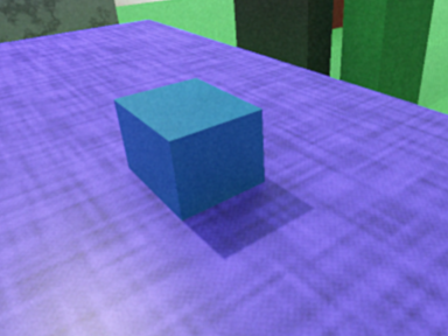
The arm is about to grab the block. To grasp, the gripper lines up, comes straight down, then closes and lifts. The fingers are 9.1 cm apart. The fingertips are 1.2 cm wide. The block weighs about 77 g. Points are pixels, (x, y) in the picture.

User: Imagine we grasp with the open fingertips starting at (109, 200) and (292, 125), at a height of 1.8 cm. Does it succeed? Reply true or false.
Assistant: true
